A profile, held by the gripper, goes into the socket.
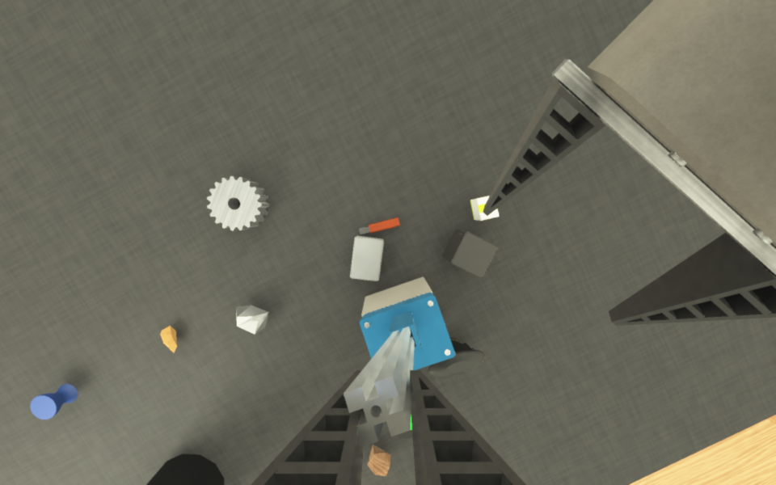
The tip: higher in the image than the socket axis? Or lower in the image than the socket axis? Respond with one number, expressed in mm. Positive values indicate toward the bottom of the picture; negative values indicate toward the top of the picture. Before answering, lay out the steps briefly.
Tip at (403, 337), socket at (405, 340)
Gap along the axis ≈ 8.8 mm
Pushed straight in, it lands at (403, 333)
Its miss has a component of 7.2 px toward the top of the picture
Scale that way ≈ 1.6 px/mm
Offset = 7.2 / 1.6 = 4.5 mm
So: -4.5

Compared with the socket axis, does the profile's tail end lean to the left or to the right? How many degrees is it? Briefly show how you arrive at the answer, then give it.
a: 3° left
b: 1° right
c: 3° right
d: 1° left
Tip at (403, 337)
50 mm back along its center line: (399, 348)
If it were straight, that would be at (405, 366)
The difference has a component of 5.8 px to the left
At about 2.23 px/mm, that's 5.8 / 2.23 = 2.6 mm
Its tail end leans asin(2.6 / 50) = 3° that way, so its tip points to the right
So: a

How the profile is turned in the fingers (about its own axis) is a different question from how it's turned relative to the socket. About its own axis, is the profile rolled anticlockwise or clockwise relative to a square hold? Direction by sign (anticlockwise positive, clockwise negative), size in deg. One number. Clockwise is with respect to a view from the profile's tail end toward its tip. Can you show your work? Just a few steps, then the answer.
Across its tip, its midline runs from (396, 340) to (411, 334)
Square in the fingers, that would run from (395, 337) to (412, 337)
So it's rolled about 19° anticlockwise
So: +19

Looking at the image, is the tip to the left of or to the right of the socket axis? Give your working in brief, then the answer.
Tip at (403, 337), socket at (405, 340)
Gap along the axis ≈ 8.8 mm
Pushed straight in, it lands at (403, 333)
Its miss has a component of 2.0 px to the left
Scale that way ≈ 1.58 px/mm
Offset = 2.0 / 1.58 = 1.3 mm
So: Left

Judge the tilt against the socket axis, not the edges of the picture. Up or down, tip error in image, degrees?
Down 9°

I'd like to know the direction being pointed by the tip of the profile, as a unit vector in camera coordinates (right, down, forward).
[0.09, 0.19, 0.98]

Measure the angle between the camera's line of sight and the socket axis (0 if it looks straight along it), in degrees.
15

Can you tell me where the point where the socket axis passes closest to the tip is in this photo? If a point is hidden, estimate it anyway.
(405, 344)
